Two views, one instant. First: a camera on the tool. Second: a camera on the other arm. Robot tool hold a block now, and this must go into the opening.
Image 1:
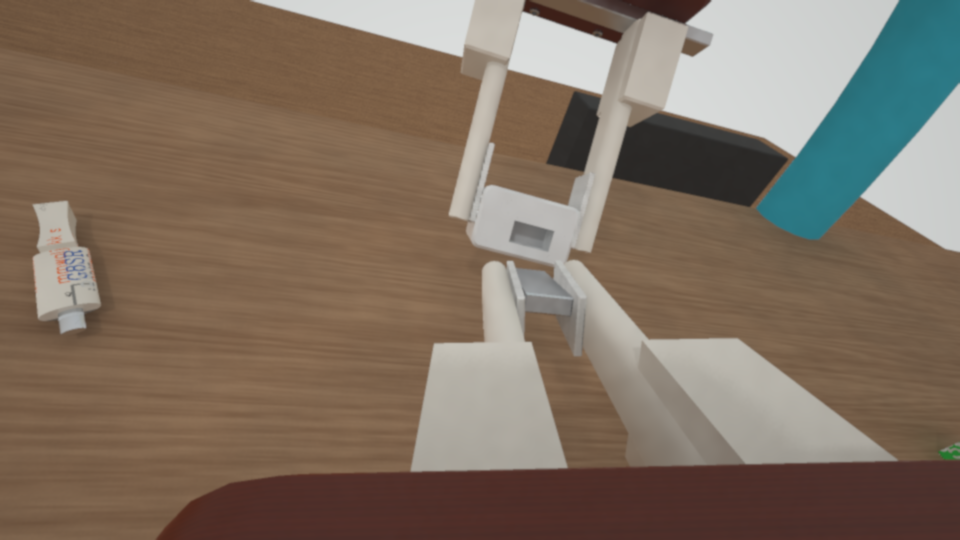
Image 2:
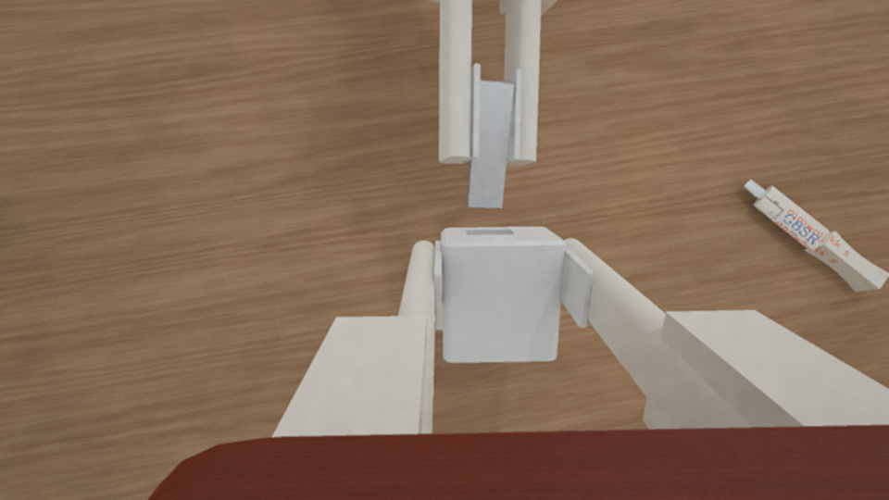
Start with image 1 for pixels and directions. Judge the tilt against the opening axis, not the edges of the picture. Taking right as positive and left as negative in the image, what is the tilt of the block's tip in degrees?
3.8°
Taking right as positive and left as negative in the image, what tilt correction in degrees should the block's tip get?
-3.8°
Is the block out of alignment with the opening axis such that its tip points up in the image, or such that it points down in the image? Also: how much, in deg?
1.2 deg down
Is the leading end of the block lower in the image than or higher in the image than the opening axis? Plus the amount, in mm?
16.3 mm lower
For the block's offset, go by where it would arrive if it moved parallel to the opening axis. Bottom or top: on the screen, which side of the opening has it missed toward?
bottom
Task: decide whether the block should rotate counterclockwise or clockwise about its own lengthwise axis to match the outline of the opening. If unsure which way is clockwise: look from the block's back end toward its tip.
Clockwise
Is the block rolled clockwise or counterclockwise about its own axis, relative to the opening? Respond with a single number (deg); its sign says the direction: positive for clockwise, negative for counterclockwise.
-8.4
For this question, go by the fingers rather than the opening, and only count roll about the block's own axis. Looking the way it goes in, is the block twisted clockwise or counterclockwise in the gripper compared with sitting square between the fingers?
It's twisted clockwise in the gripper.
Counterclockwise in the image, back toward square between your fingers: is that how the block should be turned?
Yes
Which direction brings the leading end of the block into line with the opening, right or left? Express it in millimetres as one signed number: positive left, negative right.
-3.6
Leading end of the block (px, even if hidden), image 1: [526, 276]
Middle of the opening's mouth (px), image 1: [531, 236]
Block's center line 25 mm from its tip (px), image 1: [535, 288]
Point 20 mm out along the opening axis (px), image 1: [542, 241]
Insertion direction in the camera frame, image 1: [-0.08, -0.18, 0.98]
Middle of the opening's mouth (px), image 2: [489, 232]
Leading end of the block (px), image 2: [483, 207]
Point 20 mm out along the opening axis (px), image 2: [490, 180]
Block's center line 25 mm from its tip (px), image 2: [488, 148]
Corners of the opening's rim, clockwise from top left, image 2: [465, 229], [510, 229], [515, 234], [467, 235]
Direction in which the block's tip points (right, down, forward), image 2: [-0.06, 0.96, 0.26]
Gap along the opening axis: 7.3 mm
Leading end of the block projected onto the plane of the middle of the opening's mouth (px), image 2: [483, 224]
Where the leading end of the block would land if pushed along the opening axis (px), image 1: [522, 272]
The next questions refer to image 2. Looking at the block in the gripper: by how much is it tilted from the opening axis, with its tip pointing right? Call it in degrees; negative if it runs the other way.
-3.9
